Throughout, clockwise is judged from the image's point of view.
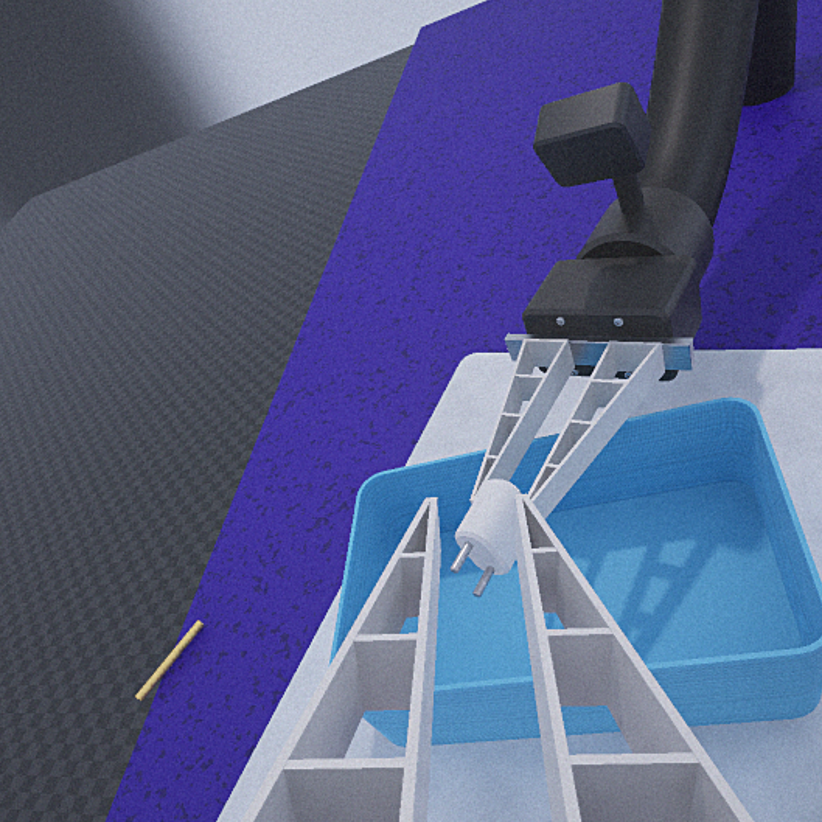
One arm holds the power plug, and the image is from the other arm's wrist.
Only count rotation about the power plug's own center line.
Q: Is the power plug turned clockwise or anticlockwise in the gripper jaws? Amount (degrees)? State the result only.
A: 17 deg anticlockwise
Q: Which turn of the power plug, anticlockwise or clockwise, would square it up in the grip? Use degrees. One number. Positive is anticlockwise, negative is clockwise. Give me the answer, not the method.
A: -17
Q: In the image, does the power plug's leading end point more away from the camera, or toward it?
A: toward
